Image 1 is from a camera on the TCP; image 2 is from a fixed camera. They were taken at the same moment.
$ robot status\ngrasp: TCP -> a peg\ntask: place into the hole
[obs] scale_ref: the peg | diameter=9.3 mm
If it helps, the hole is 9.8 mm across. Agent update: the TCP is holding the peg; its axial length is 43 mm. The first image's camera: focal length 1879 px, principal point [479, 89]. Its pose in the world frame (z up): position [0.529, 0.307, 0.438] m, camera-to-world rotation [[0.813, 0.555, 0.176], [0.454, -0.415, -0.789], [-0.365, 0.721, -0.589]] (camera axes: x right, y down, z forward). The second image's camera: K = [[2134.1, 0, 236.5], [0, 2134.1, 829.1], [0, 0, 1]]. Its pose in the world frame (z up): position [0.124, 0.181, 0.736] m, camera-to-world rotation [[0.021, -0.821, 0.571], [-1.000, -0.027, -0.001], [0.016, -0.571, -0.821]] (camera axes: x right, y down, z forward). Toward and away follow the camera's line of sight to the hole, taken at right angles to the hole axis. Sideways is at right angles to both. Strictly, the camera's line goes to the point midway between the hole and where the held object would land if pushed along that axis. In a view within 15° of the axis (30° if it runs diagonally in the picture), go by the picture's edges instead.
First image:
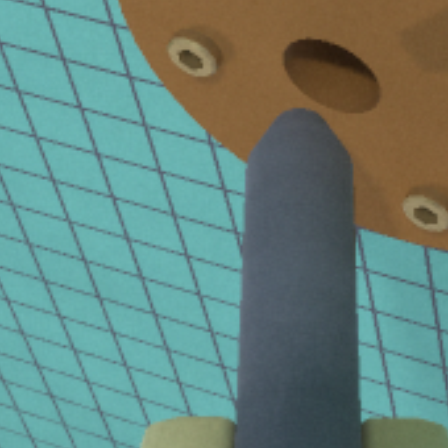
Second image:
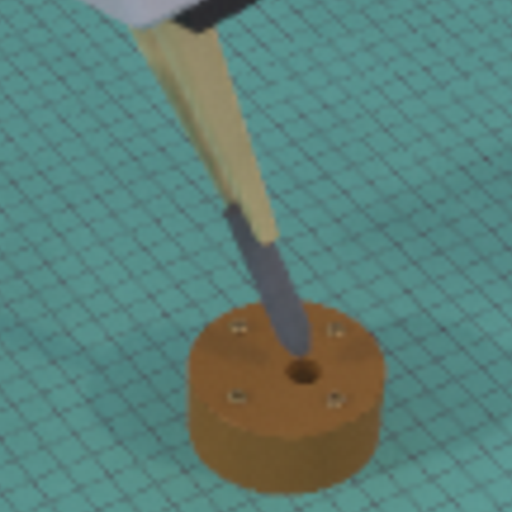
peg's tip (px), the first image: [299, 130]
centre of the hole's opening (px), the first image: [331, 76]
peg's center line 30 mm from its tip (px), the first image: [298, 376]
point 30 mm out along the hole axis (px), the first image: [181, 339]
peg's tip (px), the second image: [302, 351]
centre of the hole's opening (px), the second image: [304, 371]
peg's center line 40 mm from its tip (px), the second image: [244, 216]
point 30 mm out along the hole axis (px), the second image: [309, 283]
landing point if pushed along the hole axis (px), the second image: [301, 371]
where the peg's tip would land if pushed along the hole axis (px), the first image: [332, 72]
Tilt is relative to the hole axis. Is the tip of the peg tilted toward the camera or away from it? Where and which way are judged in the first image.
away
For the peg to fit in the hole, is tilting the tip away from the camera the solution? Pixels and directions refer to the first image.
No
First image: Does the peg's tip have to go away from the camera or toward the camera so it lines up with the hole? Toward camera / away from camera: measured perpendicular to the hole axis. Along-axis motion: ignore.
away
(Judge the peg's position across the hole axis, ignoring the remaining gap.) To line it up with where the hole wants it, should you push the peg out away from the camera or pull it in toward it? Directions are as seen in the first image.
Push out
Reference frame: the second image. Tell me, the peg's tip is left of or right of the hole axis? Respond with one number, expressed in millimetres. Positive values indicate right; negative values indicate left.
-0.6
